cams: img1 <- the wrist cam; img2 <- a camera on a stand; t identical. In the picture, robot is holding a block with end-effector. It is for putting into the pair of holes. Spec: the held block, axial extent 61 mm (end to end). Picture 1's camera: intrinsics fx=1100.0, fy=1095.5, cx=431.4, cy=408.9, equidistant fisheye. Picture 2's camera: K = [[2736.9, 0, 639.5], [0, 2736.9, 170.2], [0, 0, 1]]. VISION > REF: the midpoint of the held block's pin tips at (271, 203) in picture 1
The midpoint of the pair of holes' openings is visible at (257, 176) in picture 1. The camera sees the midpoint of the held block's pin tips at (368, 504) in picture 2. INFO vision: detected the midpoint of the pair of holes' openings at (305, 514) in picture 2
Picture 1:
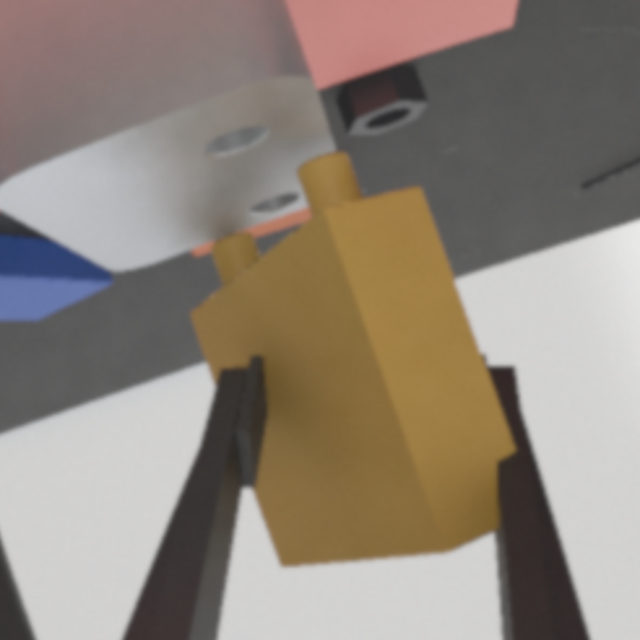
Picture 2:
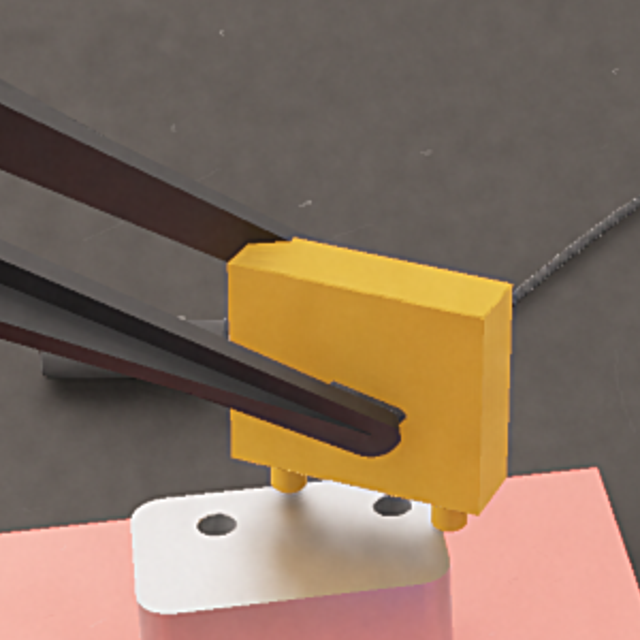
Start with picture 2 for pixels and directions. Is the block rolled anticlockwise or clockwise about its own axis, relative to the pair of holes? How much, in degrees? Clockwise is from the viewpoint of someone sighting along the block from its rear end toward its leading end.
clockwise, 30.7 degrees
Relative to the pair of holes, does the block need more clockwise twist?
No.
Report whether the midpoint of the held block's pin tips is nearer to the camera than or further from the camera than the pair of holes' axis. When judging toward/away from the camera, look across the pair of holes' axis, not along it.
further
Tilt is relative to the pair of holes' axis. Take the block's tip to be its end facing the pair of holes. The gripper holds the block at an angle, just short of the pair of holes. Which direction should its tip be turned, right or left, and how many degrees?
Right, 2.6 degrees
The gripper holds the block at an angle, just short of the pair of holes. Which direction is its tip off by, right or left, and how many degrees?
Left, 2.6 degrees
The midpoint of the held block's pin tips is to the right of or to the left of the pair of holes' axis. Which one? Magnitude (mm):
right, 15 mm
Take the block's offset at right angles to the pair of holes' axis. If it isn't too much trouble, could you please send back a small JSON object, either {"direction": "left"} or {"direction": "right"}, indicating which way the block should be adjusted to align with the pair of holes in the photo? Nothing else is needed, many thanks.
{"direction": "left"}
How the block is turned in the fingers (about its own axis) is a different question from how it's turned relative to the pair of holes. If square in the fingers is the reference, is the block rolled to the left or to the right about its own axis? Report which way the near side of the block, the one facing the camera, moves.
left
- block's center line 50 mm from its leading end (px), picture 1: (370, 482)
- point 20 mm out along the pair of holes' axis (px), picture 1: (297, 295)
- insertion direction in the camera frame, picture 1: [-0.33, -0.94, 0.03]
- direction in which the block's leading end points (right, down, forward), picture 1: [-0.34, -0.94, -0.02]
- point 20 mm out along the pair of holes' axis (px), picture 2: (300, 441)
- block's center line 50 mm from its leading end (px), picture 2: (369, 316)
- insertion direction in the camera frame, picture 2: [0.00, 0.89, 0.46]
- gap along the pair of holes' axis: 1 mm
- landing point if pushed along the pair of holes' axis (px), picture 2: (368, 508)
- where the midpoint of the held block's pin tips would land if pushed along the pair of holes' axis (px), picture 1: (269, 197)
